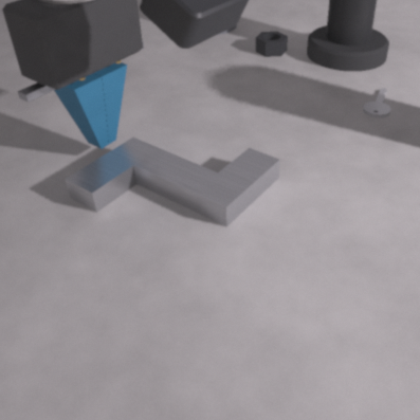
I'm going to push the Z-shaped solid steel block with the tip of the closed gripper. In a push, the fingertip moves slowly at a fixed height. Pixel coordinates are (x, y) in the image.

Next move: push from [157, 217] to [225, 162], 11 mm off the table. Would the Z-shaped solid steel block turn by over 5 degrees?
Yes.
